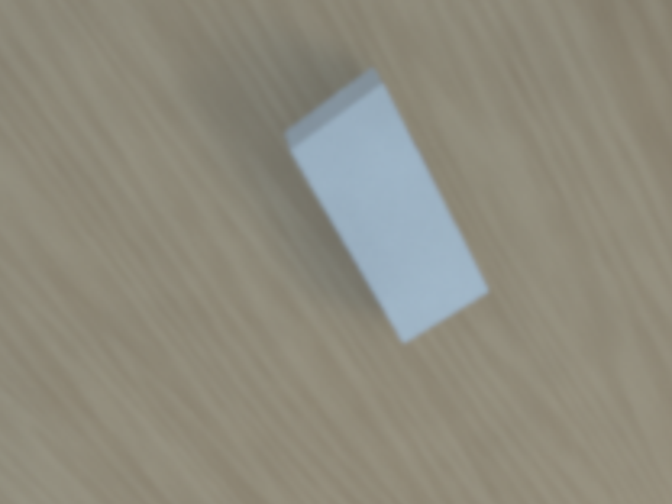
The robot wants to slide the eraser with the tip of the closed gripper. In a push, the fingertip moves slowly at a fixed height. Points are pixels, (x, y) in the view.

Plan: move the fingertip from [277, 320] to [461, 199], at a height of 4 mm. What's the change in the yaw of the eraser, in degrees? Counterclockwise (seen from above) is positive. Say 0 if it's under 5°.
53
